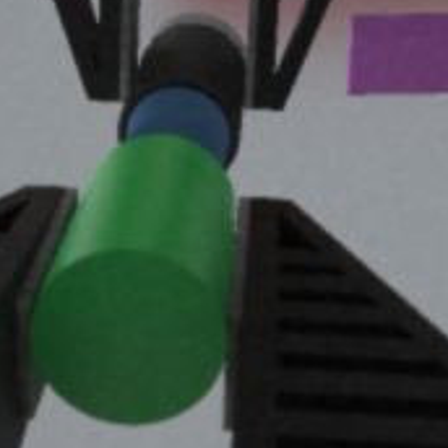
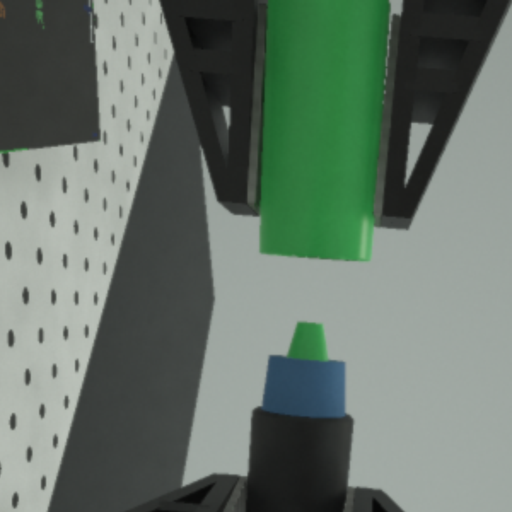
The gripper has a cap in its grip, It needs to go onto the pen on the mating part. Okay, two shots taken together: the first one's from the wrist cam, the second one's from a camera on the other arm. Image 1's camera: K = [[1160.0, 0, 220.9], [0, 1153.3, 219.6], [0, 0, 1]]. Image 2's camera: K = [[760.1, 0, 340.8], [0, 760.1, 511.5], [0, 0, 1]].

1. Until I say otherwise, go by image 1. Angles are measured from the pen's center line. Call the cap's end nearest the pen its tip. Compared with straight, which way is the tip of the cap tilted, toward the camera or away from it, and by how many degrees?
Away from the camera, 4.3°
